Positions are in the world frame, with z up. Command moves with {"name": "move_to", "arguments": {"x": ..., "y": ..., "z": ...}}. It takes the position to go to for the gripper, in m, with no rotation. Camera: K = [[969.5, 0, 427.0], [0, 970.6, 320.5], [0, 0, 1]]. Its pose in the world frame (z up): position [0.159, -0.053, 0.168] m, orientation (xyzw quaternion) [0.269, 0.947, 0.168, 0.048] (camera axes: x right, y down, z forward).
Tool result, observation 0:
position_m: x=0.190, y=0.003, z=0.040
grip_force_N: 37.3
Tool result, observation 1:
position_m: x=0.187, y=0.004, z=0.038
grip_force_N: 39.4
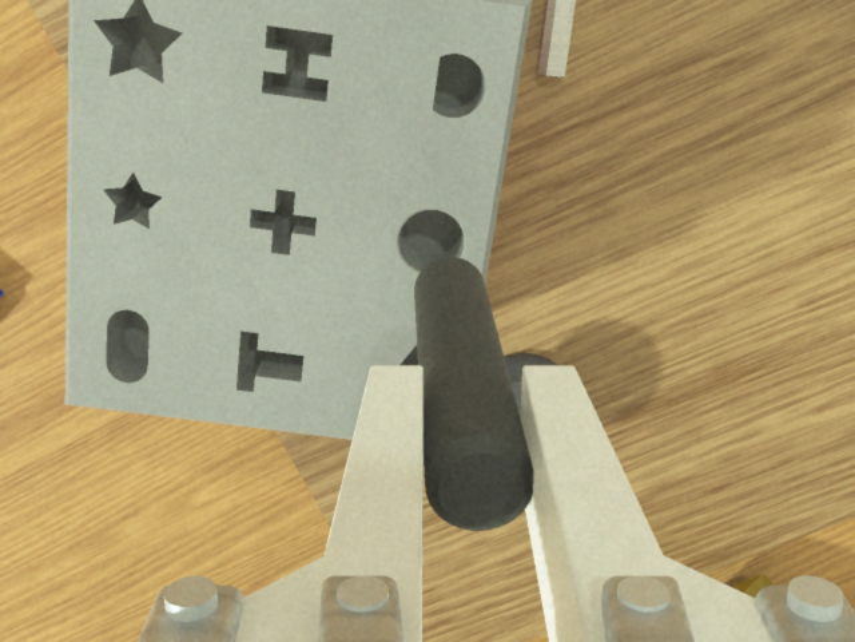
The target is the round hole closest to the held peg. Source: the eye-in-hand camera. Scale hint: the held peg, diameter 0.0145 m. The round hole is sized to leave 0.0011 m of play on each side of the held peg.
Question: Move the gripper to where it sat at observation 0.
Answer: {"name": "move_to", "arguments": {"x": 0.190, "y": 0.003, "z": 0.040}}
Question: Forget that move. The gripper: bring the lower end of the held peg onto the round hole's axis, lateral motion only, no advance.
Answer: {"name": "move_to", "arguments": {"x": 0.192, "y": 0.005, "z": 0.038}}
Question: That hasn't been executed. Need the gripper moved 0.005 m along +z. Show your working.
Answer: Now at x=0.187, y=0.004, z=0.038
Move by x=0.000, y=0.000, z=0.005
x: 0.187 + 0.000 = 0.187
y: 0.004 + 0.000 = 0.004
z: 0.038 + 0.005 = 0.043
So: {"name": "move_to", "arguments": {"x": 0.187, "y": 0.004, "z": 0.043}}
